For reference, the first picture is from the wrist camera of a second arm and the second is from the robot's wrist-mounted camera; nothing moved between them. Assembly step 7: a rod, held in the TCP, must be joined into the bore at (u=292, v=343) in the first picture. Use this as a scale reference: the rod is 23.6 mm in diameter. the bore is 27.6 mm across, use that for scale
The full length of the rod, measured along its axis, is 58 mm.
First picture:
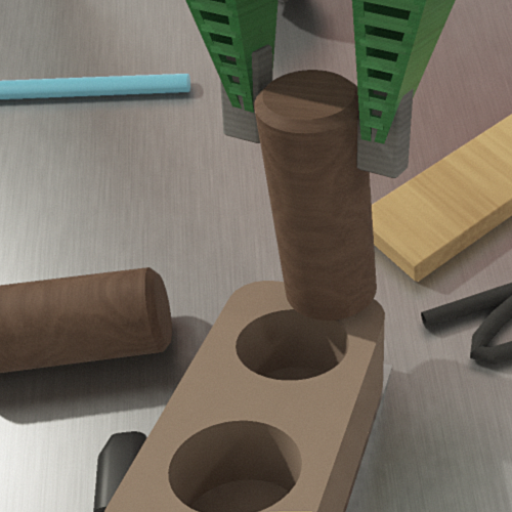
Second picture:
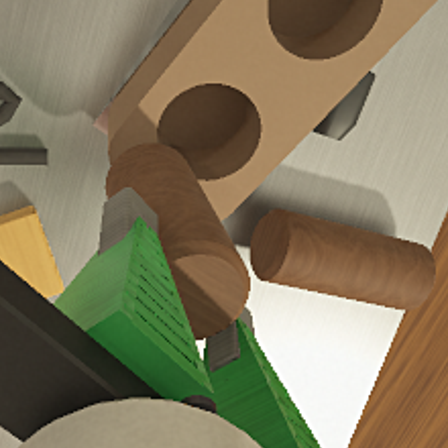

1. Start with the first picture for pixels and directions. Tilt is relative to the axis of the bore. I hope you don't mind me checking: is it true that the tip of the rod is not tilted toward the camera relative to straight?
Yes
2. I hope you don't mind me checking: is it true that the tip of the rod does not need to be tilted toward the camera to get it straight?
No
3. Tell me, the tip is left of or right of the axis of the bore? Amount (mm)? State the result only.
Right, 10 mm
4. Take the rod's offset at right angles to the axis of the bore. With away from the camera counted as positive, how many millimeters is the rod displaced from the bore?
18 mm
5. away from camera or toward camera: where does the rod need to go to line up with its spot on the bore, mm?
toward camera, 18 mm
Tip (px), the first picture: [331, 294]
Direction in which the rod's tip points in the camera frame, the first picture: [-0.01, 0.67, 0.75]
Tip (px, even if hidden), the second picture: [147, 182]
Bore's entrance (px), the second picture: [209, 134]
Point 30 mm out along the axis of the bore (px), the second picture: [225, 188]
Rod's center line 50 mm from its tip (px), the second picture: [185, 276]
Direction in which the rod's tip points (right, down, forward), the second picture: [-0.15, -0.47, 0.87]
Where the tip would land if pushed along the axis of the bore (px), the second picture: [147, 179]
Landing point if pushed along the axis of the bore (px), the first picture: [332, 298]
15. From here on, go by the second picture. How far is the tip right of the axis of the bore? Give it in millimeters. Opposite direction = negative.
-18
